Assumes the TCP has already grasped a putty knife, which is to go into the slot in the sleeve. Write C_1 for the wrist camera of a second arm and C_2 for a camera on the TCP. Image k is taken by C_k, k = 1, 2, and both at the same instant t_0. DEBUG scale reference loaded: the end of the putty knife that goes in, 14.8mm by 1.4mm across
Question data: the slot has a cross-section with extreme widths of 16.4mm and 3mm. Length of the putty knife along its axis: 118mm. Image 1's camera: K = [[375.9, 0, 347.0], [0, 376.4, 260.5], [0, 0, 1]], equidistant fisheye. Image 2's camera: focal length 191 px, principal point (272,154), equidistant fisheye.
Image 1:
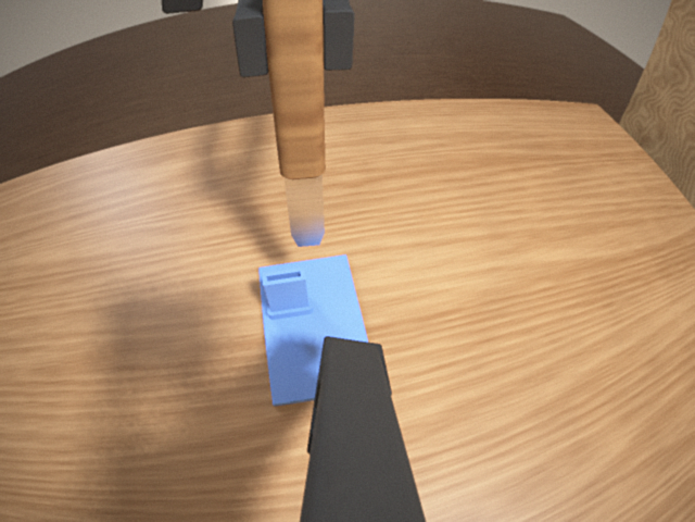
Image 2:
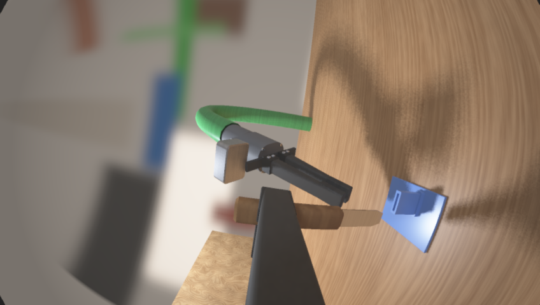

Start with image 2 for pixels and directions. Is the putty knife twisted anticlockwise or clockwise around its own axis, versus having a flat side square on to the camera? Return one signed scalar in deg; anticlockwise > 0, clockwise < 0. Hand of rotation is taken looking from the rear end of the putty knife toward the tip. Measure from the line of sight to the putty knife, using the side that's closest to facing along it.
-28
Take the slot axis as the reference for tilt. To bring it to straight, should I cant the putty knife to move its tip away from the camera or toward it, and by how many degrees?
Tip toward the camera, 3°
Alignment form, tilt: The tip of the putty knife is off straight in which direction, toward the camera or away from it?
The tip is off straight by 3° away from the camera.
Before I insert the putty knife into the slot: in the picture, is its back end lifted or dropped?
Dropped
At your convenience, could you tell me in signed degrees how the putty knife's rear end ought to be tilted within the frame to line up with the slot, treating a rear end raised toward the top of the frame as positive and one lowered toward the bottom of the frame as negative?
+2°
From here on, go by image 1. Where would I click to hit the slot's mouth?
(283,276)
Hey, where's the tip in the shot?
(308,245)
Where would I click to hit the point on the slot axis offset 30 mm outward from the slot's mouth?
(275,235)
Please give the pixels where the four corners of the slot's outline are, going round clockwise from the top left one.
(266,276), (300,271), (300,276), (267,281)
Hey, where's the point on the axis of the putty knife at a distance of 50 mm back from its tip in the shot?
(301,152)
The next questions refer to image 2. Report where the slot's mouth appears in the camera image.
(395,202)
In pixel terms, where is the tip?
(381,218)
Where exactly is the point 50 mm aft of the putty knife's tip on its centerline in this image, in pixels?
(329,217)
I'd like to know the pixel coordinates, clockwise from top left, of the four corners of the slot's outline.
(397,192), (399,193), (394,211), (392,210)
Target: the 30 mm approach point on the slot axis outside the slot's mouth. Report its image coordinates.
(369,200)
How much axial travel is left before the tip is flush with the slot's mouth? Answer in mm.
15.2 mm
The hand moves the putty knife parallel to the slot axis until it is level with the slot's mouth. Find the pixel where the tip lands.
(393,218)
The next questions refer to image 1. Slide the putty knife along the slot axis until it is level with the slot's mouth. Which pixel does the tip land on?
(310,265)
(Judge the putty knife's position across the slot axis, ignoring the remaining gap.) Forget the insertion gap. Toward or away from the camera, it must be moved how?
Toward the camera
